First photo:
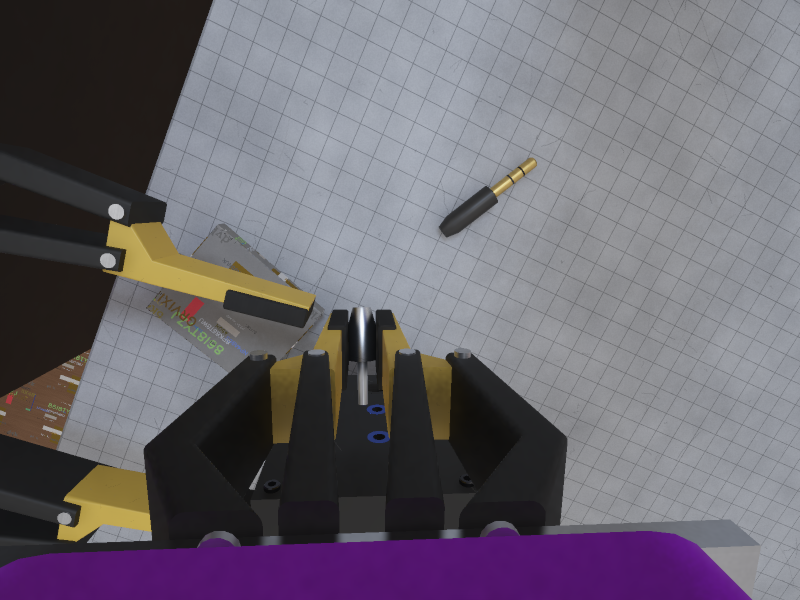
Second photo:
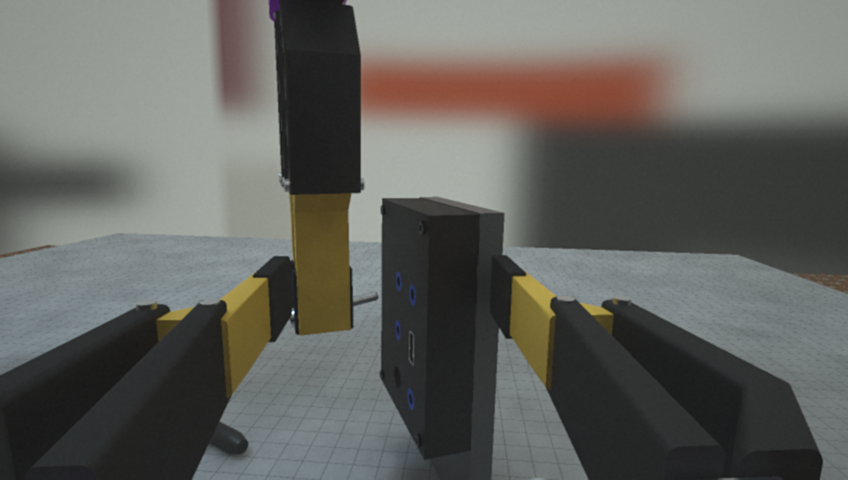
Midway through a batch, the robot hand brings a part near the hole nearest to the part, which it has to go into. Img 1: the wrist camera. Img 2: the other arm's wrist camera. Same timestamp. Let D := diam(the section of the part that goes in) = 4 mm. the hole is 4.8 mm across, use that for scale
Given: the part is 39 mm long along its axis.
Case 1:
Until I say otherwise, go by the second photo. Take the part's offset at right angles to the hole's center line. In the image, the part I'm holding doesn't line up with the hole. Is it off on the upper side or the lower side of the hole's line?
lower
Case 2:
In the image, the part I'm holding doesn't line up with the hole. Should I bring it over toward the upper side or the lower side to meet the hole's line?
upper
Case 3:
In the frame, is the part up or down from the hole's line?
It's down from the line in the frame.
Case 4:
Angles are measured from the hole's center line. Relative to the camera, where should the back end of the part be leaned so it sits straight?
Toward the camera
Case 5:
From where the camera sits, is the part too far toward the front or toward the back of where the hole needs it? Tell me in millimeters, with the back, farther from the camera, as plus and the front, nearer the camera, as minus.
-4.9 mm
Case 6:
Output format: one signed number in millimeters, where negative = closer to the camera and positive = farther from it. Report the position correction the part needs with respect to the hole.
4.9
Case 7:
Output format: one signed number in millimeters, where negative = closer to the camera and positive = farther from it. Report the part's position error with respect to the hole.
-4.9
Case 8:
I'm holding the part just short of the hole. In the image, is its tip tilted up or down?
Up
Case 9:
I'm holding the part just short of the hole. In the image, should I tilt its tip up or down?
Down
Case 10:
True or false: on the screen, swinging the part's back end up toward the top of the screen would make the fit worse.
False
